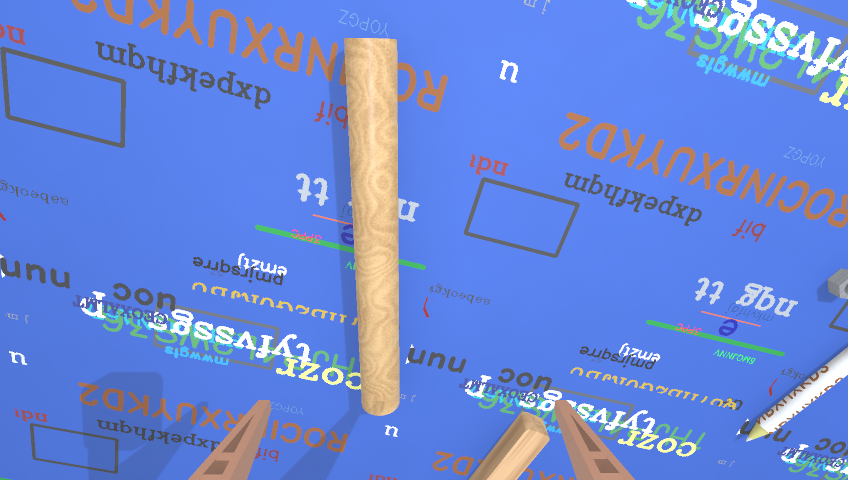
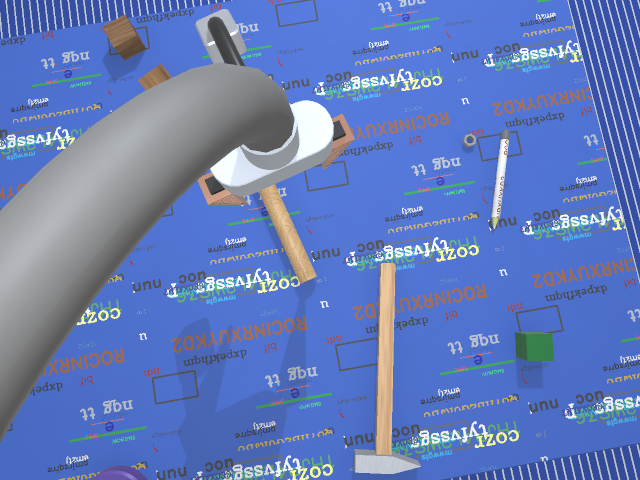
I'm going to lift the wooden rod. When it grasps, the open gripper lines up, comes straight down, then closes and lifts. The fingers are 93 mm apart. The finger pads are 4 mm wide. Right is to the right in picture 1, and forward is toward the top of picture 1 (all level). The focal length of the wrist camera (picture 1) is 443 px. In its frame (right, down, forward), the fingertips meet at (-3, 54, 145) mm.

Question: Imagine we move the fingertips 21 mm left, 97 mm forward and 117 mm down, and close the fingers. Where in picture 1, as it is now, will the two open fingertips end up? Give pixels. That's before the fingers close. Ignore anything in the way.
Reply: (273, 74) and (465, 77)

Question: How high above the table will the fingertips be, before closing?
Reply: 10 mm

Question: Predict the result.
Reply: It's held firmly, and lifts cleanly.

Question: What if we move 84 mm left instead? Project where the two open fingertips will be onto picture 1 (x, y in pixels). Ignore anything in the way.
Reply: (7, 408) and (297, 408)

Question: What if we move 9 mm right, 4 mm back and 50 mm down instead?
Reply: (326, 329) and (539, 329)
